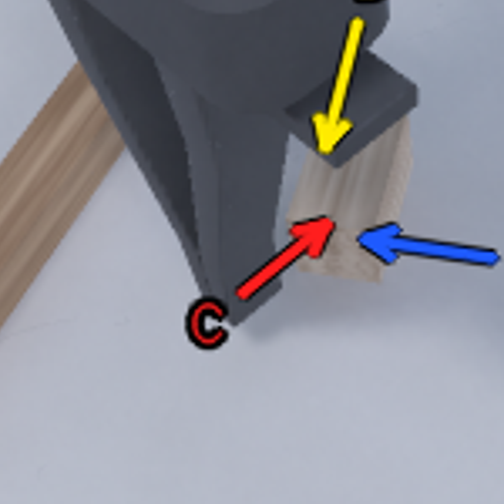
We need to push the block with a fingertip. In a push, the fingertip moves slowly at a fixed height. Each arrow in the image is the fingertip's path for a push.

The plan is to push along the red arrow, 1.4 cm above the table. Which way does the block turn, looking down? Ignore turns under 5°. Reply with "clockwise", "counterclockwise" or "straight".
straight
